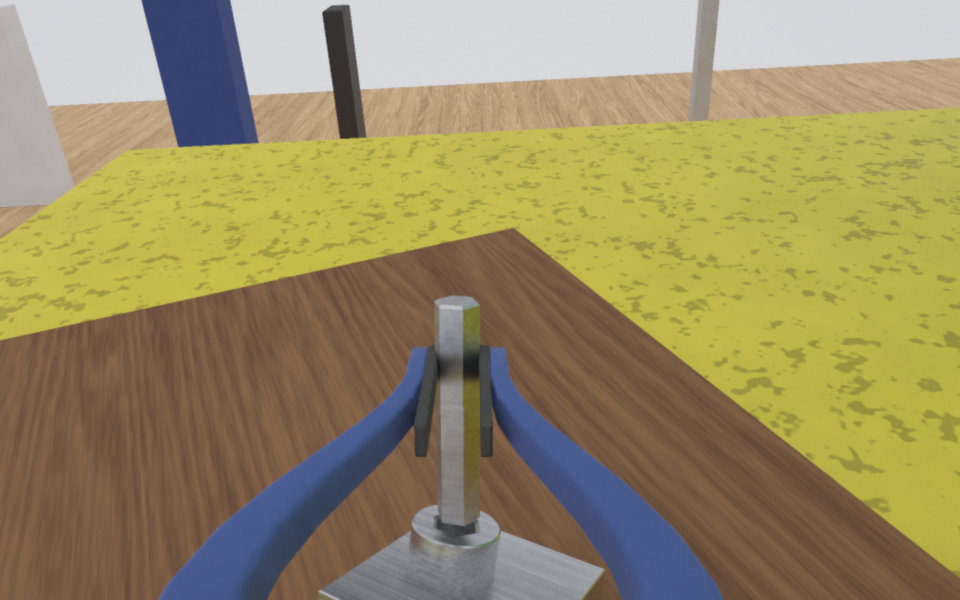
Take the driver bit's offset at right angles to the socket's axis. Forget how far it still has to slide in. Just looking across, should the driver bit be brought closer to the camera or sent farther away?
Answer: farther away
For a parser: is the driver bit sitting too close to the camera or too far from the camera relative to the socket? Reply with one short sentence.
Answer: It is too close to the camera.
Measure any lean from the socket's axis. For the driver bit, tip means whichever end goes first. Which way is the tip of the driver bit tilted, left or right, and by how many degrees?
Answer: Right, 7.2 degrees
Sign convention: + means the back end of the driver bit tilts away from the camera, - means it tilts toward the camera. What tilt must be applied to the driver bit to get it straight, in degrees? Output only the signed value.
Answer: +6.3
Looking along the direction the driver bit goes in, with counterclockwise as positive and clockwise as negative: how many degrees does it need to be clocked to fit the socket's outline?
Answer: -13.4°
